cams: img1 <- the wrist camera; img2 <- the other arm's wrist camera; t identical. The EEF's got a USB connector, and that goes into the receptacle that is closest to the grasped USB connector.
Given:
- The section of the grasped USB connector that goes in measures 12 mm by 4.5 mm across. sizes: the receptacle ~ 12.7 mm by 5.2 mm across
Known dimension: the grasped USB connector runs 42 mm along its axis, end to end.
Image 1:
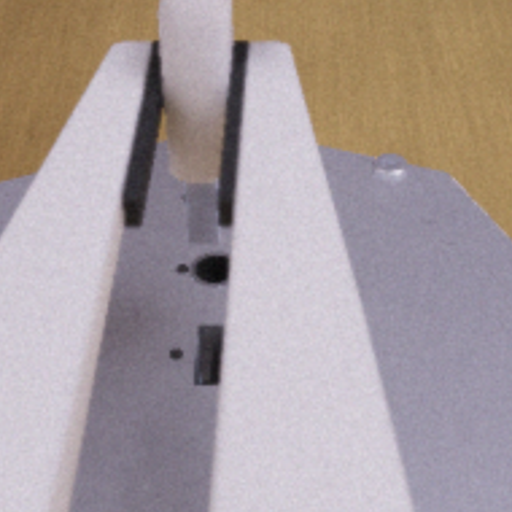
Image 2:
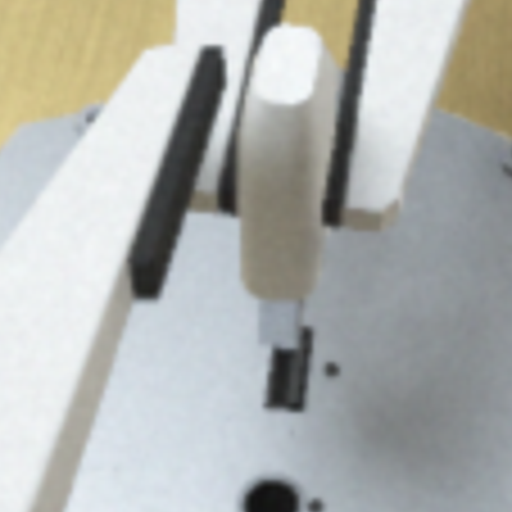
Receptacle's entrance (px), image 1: (212, 354)
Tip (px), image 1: (206, 218)
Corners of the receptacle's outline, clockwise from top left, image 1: (196, 324), (230, 324), (229, 384), (193, 385)
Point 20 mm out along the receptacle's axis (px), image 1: (206, 250)
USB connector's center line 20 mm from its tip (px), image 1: (200, 101)
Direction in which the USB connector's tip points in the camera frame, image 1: [0.00, 0.86, 0.51]
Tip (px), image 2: (286, 305)
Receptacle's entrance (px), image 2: (289, 367)
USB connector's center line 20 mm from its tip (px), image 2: (287, 201)
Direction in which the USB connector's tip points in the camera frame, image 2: [-0.12, 0.67, 0.74]
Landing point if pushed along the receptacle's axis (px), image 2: (285, 401)
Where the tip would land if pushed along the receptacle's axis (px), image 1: (212, 330)
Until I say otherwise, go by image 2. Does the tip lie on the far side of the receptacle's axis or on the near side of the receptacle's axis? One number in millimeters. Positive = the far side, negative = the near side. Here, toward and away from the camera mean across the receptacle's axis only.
-5
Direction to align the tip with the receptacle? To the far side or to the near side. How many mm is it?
5 mm to the far side
